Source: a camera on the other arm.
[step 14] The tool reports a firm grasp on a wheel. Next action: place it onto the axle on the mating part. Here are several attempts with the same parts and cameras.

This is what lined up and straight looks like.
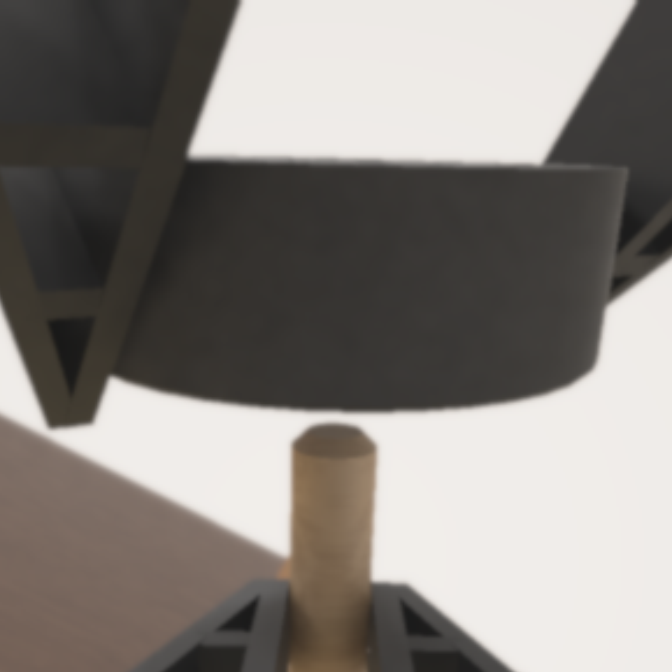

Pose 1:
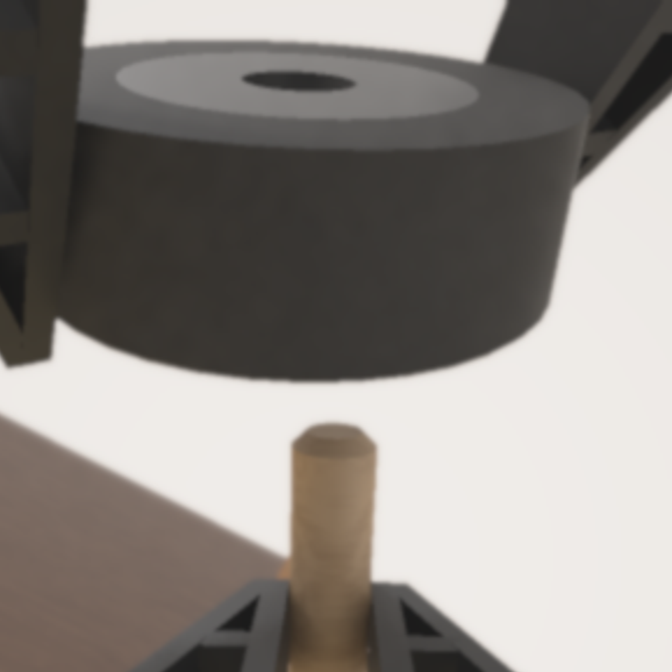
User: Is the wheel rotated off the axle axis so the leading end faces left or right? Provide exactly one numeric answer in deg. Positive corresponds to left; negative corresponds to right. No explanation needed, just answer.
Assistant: +1.4
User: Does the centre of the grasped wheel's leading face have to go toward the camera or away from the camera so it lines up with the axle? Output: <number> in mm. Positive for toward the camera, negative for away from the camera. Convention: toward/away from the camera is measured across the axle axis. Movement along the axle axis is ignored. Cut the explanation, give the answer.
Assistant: +3
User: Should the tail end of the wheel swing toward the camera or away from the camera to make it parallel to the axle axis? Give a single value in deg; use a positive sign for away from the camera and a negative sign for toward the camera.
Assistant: +12.3

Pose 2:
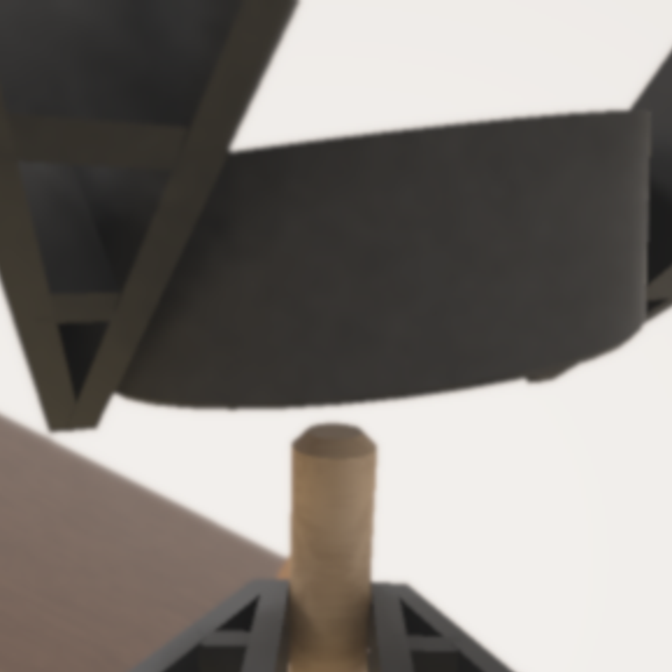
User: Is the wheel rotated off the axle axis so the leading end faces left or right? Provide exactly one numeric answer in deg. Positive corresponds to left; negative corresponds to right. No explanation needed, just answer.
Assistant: -7.6
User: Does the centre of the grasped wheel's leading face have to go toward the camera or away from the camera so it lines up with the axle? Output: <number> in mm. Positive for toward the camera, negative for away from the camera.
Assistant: -4
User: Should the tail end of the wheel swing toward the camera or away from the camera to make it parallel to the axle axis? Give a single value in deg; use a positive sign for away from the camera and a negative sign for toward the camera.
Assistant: -2.4

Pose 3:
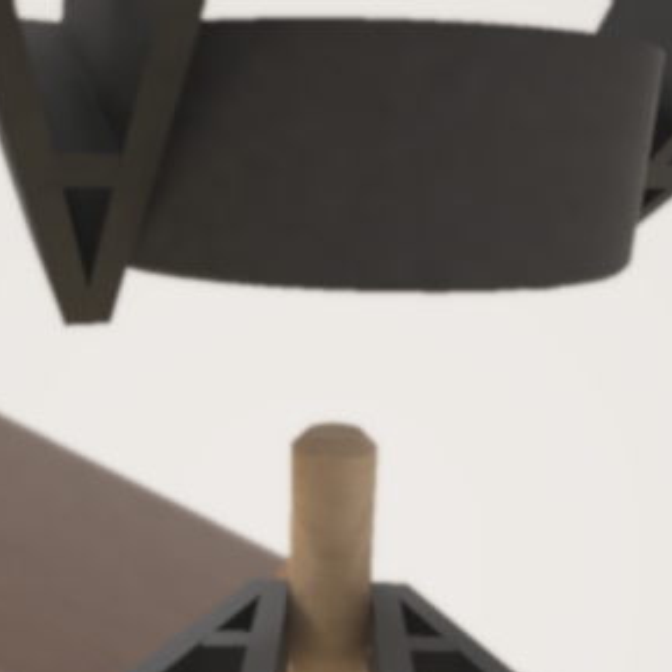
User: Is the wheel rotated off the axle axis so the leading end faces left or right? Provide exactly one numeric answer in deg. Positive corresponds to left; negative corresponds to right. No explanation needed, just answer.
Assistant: 0.0
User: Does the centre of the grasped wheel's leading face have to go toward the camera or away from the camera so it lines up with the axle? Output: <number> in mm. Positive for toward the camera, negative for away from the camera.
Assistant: +2
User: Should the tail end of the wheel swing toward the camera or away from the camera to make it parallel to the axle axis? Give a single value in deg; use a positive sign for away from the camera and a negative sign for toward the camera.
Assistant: 0.0

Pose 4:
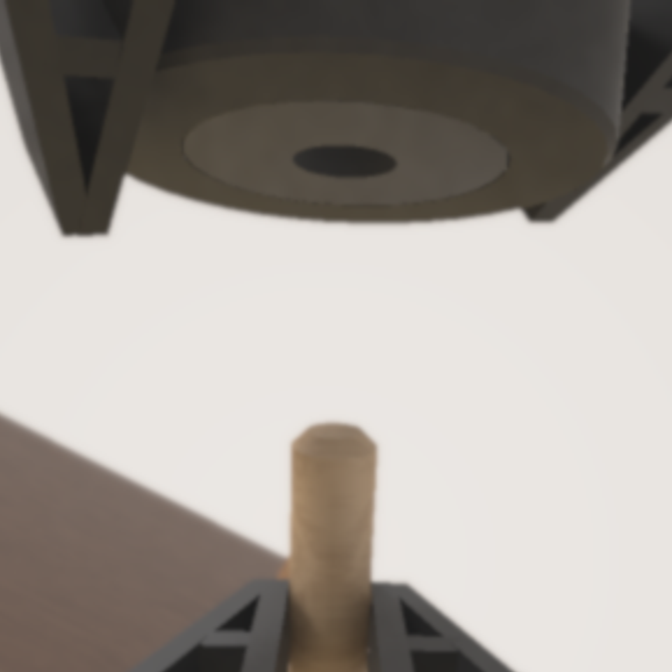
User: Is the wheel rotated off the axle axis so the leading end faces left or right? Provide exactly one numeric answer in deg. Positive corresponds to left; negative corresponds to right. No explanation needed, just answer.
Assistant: +1.1
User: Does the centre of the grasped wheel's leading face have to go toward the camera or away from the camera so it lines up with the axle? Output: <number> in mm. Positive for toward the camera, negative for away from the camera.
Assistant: +5
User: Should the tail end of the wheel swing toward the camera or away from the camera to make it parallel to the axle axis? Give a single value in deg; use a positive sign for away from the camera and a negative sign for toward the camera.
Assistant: -17.3

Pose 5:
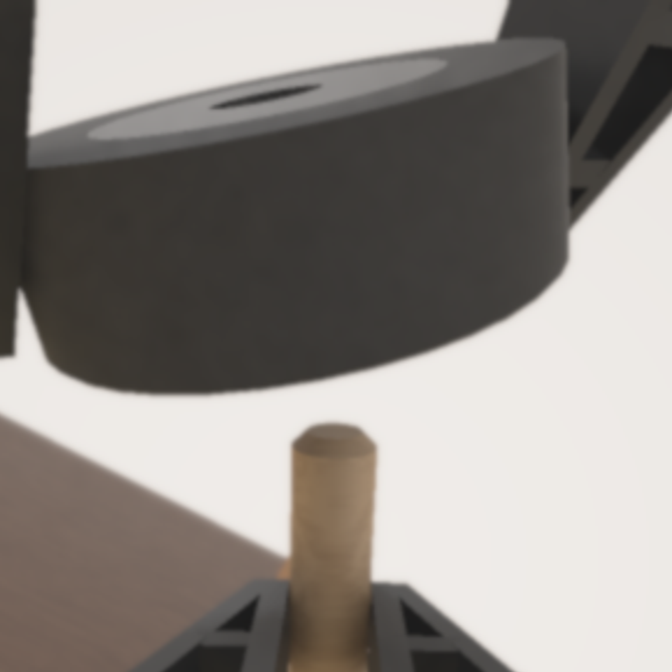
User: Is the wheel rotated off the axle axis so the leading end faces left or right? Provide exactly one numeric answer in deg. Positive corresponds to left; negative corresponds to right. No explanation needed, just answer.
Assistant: -11.1
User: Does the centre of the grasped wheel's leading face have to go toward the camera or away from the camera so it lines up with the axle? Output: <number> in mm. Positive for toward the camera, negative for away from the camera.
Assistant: -1
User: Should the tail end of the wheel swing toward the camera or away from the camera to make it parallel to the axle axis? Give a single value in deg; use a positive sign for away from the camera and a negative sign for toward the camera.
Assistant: +7.9

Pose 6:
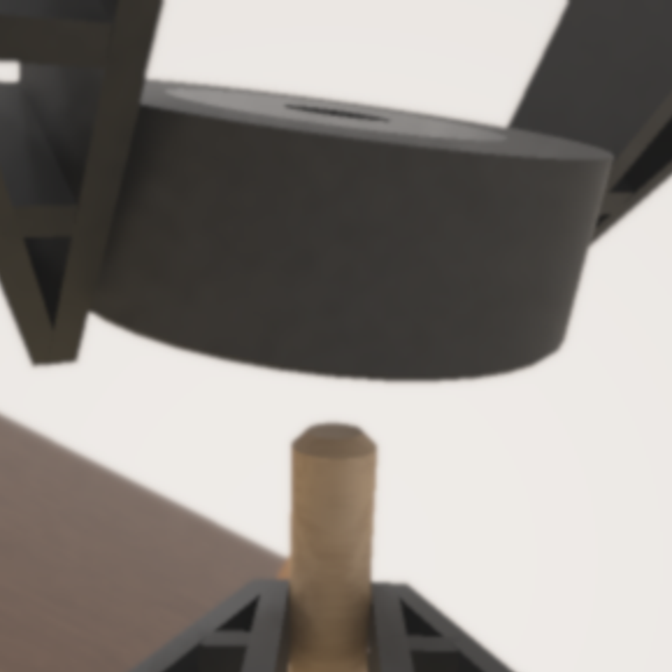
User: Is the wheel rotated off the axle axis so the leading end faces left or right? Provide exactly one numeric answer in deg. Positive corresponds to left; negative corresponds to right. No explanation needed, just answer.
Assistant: +5.7
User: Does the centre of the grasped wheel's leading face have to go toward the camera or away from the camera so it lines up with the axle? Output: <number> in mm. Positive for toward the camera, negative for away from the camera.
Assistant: +4
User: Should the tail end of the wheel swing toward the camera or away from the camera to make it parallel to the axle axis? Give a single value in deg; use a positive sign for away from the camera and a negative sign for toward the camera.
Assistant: +5.0

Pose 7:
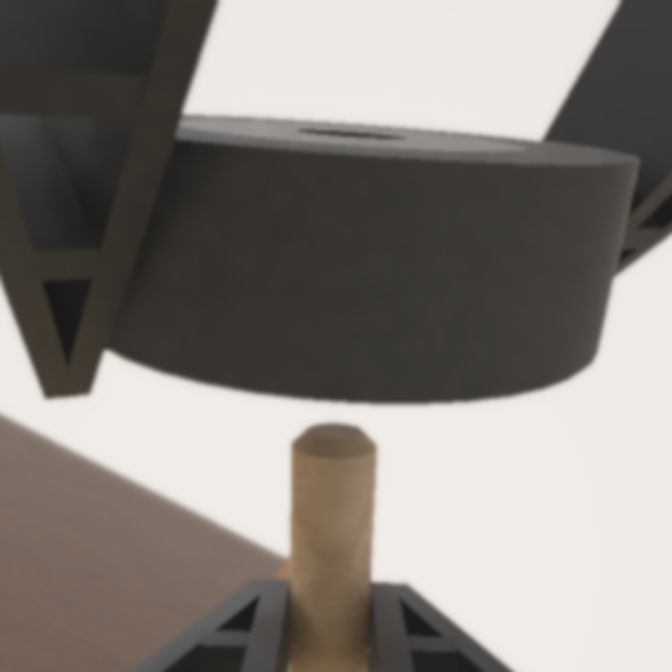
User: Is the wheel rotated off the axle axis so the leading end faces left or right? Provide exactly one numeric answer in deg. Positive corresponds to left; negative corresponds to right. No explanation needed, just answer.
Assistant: +2.4
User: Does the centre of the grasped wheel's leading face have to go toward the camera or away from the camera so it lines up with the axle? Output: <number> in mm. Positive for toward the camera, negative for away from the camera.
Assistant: 0
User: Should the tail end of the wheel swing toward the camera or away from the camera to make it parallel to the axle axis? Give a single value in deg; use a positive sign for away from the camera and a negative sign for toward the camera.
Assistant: +3.5
